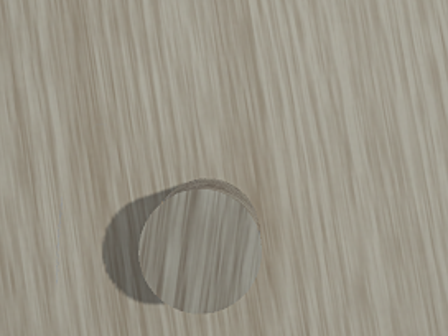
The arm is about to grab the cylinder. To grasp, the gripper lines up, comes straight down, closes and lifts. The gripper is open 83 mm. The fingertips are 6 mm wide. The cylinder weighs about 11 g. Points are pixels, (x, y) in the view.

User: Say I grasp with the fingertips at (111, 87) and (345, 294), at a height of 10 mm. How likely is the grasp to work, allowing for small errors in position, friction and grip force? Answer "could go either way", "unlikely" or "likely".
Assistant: unlikely
